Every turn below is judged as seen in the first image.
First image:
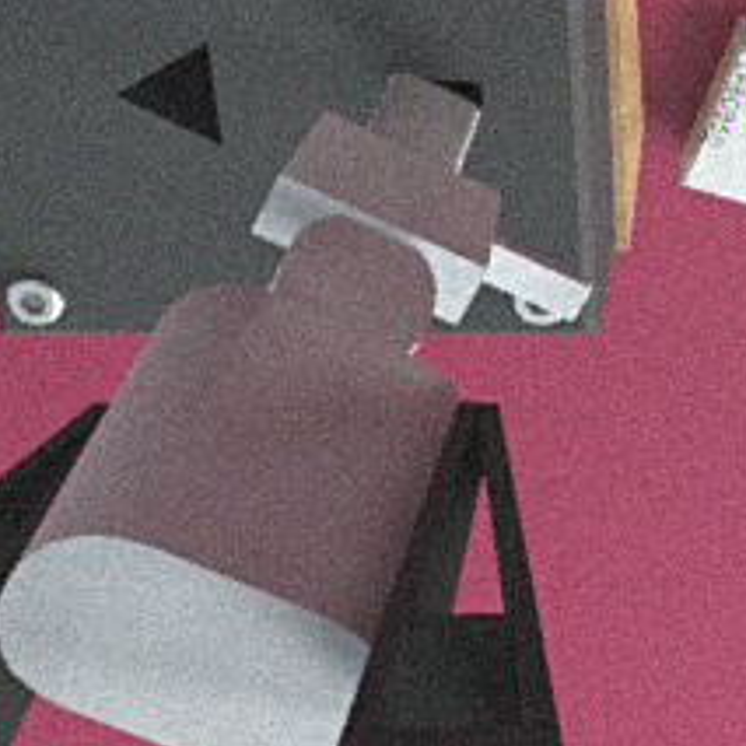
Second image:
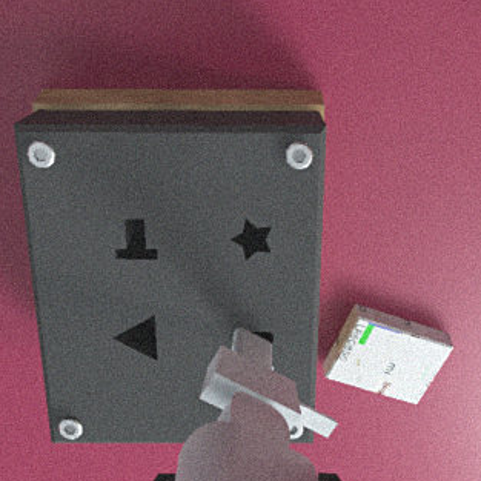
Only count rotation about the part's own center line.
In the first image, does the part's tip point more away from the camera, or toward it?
Away

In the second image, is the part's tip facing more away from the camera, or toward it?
Away

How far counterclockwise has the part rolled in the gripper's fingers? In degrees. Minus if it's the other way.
-29

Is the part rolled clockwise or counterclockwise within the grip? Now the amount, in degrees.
Clockwise, 29 degrees
